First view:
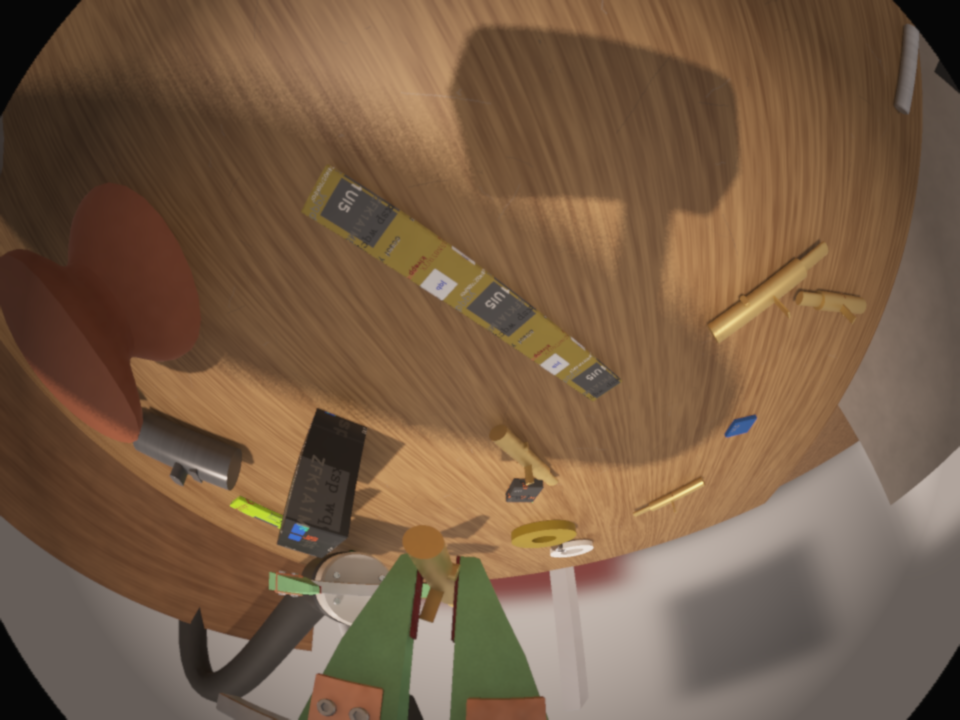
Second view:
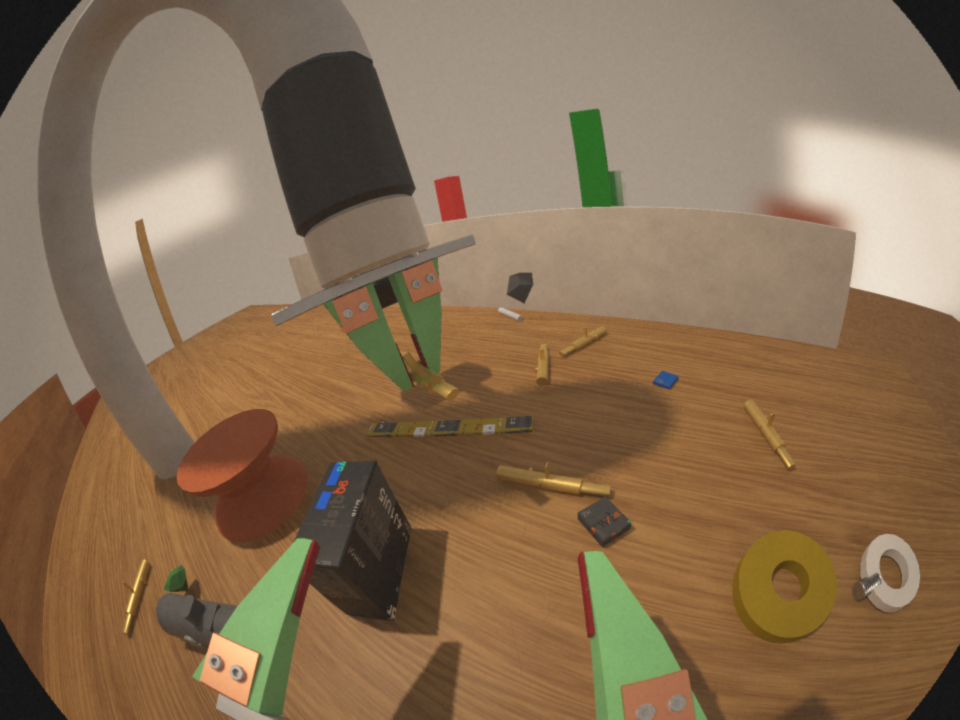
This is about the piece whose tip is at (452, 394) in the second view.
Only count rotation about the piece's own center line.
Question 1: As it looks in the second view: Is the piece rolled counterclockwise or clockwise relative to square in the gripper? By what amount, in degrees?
Counterclockwise, 14 deg
